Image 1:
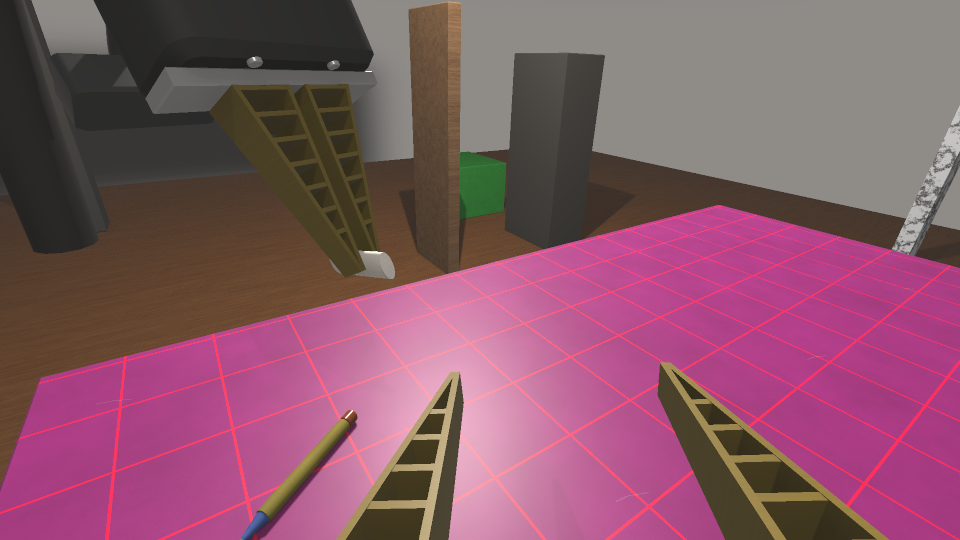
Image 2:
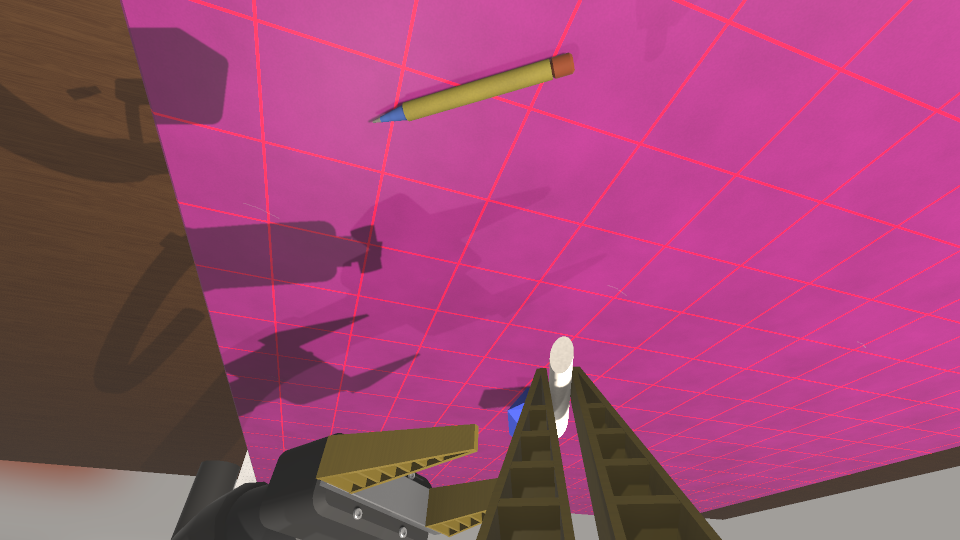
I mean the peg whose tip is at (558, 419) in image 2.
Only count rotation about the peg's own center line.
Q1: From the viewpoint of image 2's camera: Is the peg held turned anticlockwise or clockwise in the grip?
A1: clockwise

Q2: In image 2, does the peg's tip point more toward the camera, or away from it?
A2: away

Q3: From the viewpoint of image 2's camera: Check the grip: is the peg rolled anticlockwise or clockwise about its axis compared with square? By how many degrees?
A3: clockwise, 15 deg
